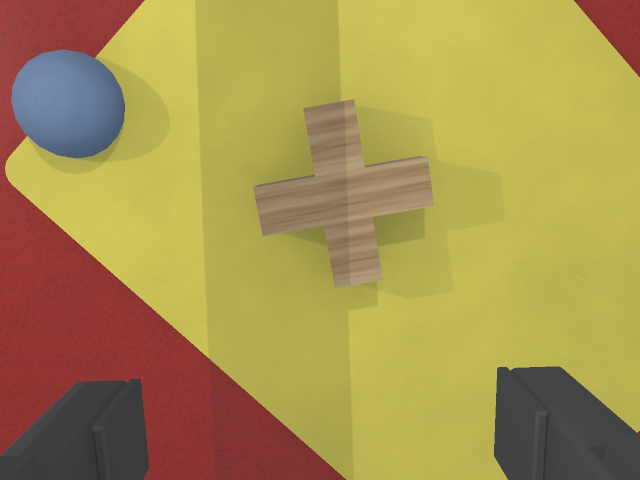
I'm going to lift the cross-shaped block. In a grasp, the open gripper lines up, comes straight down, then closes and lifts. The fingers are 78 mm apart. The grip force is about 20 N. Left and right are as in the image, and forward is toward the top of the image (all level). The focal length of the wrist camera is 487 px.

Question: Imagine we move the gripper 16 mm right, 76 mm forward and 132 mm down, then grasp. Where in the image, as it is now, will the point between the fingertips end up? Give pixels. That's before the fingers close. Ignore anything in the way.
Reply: (350, 113)

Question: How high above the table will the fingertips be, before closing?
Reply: 9 mm

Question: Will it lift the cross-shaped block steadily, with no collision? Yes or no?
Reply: Yes

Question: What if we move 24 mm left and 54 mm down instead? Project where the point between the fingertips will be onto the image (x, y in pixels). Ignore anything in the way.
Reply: (245, 331)

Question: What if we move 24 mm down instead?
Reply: (319, 370)

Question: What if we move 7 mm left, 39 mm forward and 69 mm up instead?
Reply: (230, 436)

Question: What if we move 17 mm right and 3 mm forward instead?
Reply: (397, 406)
